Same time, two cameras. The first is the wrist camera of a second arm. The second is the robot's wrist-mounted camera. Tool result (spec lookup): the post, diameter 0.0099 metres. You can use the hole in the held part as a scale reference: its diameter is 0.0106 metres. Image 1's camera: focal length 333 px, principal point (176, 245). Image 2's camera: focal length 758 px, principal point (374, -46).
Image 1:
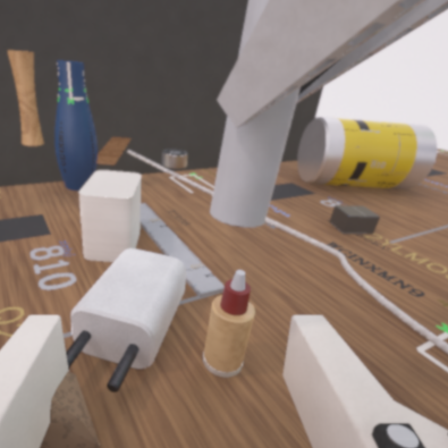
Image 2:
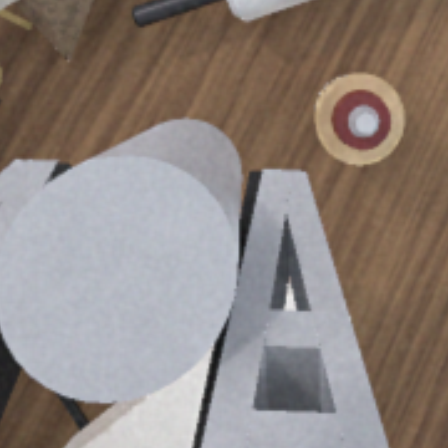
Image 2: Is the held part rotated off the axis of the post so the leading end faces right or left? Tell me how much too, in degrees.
left, 5°

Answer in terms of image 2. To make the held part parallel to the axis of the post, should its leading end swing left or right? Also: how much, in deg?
right, 5°

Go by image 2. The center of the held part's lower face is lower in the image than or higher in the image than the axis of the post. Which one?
lower

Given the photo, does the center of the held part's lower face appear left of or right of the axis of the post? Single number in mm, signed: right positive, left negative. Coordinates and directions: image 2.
-22

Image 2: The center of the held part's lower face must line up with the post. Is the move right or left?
right
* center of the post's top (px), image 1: (240, 272)
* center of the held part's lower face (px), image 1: (237, 217)
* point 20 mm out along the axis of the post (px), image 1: (251, 218)
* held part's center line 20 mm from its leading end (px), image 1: (256, 128)
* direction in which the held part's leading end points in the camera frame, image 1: [-0.13, 0.89, 0.43]
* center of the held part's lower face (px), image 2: (182, 178)
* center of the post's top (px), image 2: (366, 123)
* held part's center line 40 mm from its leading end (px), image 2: (126, 264)
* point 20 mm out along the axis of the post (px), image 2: (376, 132)
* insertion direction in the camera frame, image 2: [-0.08, 0.17, 0.98]
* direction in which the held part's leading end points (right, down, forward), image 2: [-0.16, 0.16, 0.97]
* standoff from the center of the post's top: 29 mm
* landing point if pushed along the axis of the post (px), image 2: (216, 154)
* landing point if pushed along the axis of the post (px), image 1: (219, 311)

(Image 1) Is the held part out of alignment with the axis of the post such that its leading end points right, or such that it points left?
left

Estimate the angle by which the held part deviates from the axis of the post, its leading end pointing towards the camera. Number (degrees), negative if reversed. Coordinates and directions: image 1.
5

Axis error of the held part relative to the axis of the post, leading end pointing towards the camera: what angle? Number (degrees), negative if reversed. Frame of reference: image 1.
5
